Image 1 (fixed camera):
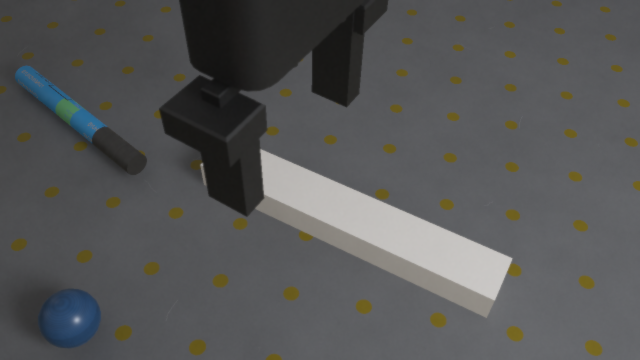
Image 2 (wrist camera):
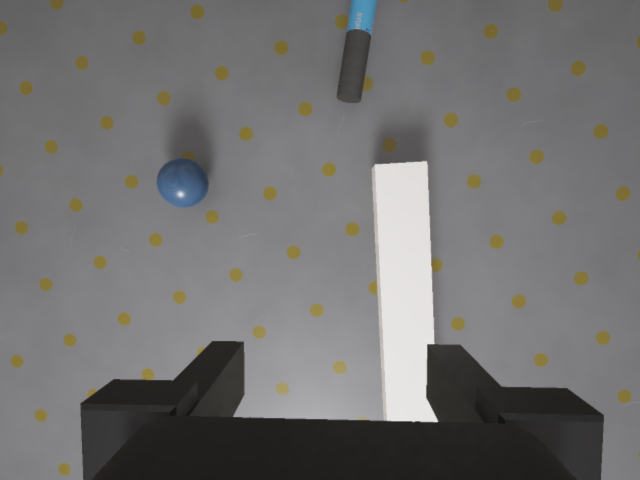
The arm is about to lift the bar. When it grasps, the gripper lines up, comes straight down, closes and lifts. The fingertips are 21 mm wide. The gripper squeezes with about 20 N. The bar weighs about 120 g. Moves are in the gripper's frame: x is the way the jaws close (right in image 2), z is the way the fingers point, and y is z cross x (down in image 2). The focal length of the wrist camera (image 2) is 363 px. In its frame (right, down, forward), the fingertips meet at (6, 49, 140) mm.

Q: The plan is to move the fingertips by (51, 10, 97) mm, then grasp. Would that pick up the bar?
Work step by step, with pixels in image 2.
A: Open fingertips: (359, 320) and (466, 322)
Their height above the table: 15 mm
Way in: clear.
The fingers overlap it by 5 mm from their tips.
Width at the pads: 32 mm
Once gripped, the pads press on it head-on.
Weight: about 120 g
Center of mass: (404, 318), 0 mm horizontally from the middle of where it's gripped
The pads can hold that.
Answer: Yes.

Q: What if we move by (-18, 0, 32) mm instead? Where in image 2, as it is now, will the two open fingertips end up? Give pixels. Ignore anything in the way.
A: (224, 338) and (369, 340)
